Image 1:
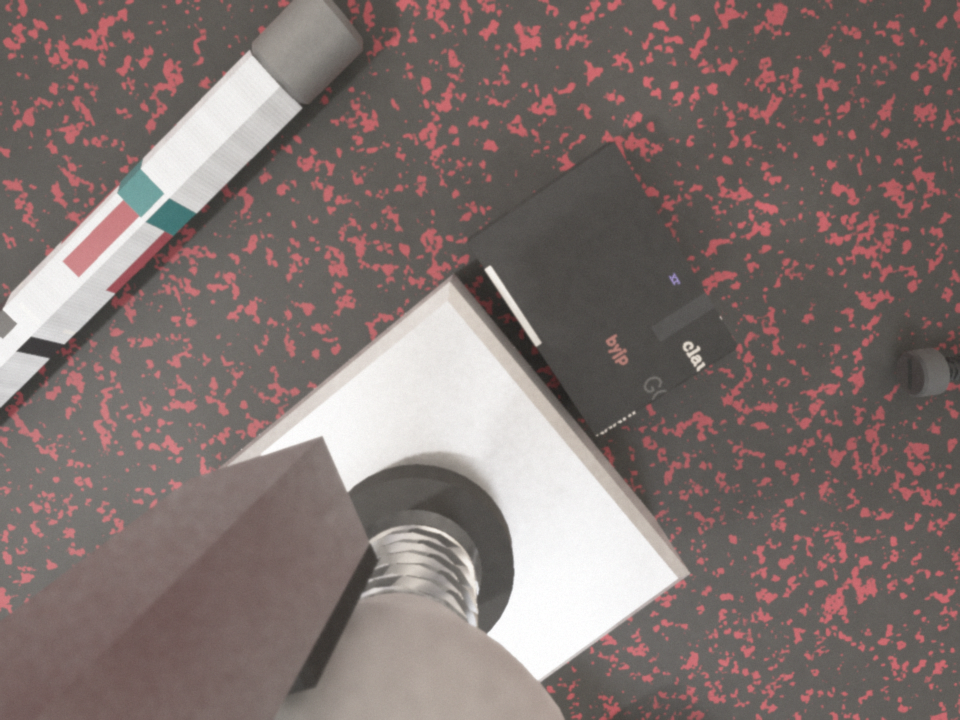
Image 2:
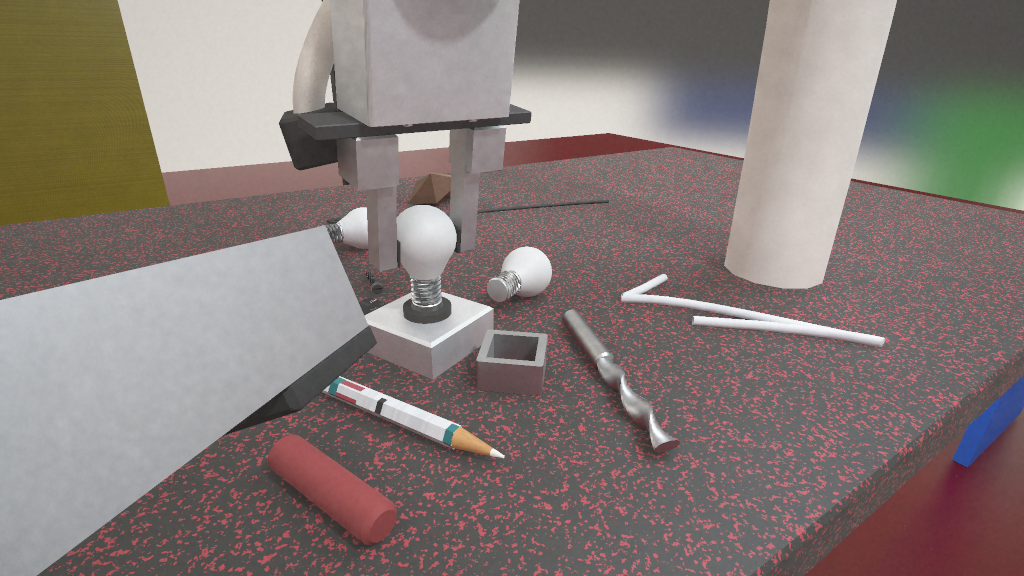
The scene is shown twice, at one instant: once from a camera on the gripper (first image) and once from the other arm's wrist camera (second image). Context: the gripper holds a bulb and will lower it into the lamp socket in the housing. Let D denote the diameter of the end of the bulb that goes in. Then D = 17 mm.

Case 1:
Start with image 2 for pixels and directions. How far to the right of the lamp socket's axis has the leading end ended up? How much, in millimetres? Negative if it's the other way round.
0.0
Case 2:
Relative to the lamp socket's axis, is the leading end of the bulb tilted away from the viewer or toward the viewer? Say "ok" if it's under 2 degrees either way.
ok
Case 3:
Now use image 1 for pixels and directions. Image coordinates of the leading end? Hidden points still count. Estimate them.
[414, 579]
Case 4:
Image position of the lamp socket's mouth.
[414, 572]
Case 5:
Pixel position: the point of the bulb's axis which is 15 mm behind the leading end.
[401, 654]
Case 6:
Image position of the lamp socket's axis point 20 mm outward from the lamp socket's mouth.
[397, 674]
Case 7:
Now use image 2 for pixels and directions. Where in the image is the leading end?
[427, 302]
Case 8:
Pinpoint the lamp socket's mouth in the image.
[427, 304]
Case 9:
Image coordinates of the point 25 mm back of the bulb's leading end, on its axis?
[424, 260]
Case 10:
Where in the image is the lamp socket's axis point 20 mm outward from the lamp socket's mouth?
[425, 271]
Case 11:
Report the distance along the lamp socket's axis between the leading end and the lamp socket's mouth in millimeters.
1.8 mm
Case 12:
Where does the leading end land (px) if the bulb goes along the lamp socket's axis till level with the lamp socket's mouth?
[427, 304]
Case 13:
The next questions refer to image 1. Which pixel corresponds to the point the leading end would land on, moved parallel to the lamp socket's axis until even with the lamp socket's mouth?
[415, 572]
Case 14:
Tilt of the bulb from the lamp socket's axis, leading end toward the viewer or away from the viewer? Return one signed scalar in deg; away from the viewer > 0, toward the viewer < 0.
0
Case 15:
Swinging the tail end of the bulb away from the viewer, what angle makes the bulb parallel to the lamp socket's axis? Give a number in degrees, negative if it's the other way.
0
